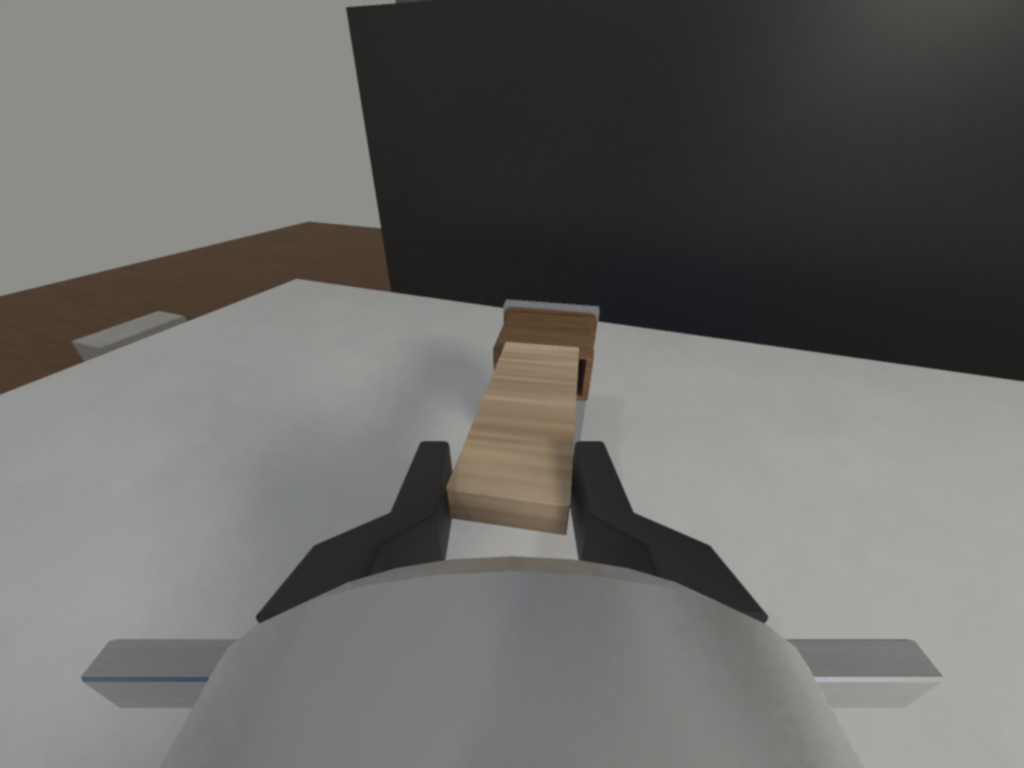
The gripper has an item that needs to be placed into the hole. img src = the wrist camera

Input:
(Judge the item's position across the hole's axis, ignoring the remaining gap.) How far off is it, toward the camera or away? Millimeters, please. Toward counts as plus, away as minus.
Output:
+10.3 mm
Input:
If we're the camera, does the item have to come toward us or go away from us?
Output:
away from us
